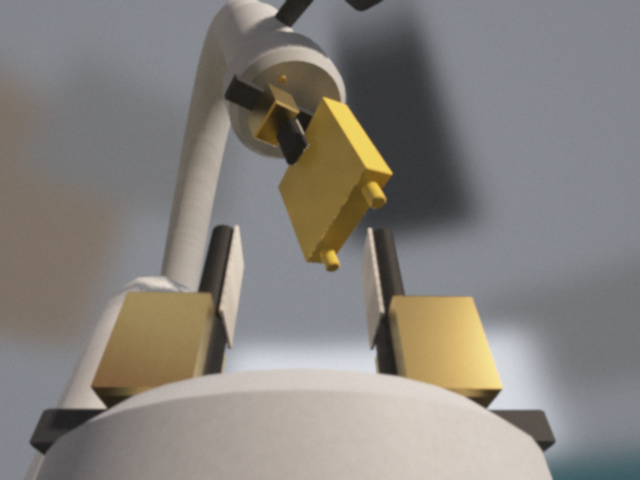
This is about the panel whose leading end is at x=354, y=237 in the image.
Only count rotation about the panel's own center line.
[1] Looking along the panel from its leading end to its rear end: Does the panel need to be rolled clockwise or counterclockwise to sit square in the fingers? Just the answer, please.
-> Clockwise

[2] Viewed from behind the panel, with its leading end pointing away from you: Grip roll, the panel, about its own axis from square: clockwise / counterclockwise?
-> Clockwise
